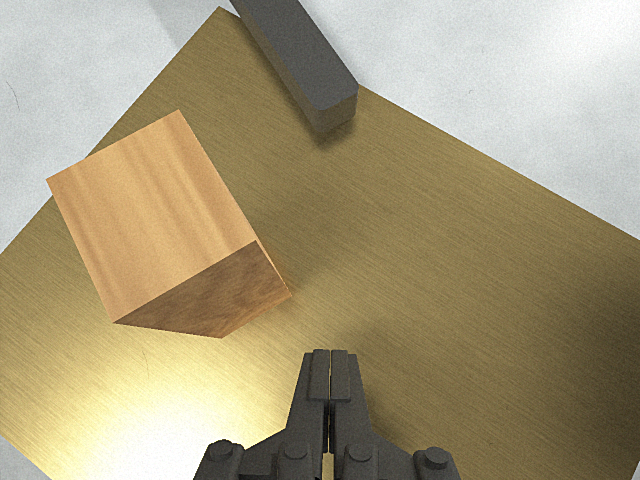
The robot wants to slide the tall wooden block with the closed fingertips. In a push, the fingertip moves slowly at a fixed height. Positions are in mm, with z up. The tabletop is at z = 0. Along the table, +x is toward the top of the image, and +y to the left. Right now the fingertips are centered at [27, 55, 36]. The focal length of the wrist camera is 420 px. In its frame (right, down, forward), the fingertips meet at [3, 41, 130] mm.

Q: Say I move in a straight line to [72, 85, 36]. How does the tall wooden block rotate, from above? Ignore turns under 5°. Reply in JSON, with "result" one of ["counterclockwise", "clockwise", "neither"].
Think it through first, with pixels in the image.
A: The push goes from [329, 373] to [241, 234].
In the image, it goes mostly up.
The center of mass is at [205, 255]. Projected to the push's height, it's at [212, 260].
The push's line passes right of the center of mass.
Pushing up, right of the center of mass, turns it counterclockwise.
Answer: {"result": "counterclockwise"}
